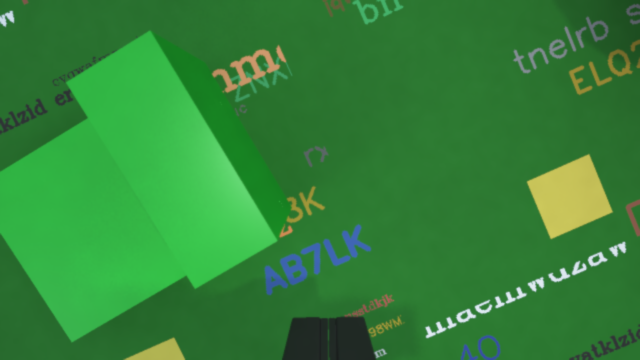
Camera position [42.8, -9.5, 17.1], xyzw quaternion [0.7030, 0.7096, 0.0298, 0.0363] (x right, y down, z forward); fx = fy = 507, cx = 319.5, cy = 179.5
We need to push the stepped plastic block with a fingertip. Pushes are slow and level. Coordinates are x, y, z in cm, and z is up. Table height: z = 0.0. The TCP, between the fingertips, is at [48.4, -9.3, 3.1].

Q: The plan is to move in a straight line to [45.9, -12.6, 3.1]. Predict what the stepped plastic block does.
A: It slides along with almost no turn.

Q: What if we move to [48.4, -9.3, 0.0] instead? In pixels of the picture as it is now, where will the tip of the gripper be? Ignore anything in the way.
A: [327, 297]

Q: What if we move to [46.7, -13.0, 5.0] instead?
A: [181, 291]
